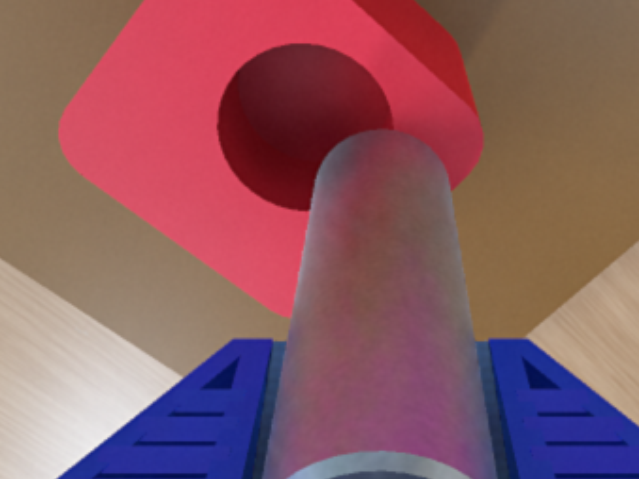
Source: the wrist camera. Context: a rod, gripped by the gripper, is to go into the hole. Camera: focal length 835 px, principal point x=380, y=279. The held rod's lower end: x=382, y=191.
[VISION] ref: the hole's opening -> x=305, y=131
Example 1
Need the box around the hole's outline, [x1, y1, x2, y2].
[217, 43, 393, 211]
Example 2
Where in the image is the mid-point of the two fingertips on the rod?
x=380, y=362
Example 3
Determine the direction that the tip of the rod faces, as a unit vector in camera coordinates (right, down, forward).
[0.01, -0.51, 0.86]
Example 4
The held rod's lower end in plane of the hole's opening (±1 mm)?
Yes
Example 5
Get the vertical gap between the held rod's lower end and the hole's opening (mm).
0.2
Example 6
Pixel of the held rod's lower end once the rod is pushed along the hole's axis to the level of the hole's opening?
x=382, y=190
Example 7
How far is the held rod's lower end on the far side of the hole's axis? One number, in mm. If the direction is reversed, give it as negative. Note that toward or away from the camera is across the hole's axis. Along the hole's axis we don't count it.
+7.3
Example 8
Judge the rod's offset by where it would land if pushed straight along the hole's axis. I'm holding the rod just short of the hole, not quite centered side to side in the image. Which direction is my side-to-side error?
Rightward.
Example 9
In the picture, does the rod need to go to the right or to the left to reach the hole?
It needs to go to the left.
